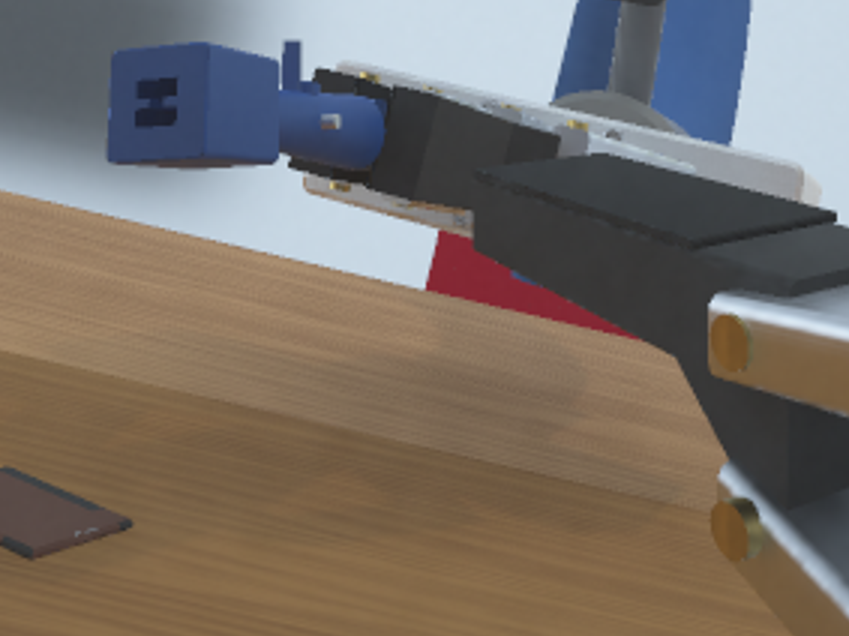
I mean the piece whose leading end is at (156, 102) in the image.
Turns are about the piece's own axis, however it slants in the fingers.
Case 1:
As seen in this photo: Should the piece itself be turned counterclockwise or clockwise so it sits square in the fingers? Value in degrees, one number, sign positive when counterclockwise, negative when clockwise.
-16

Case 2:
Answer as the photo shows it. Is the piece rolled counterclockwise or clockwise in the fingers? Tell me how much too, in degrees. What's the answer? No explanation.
16° counterclockwise
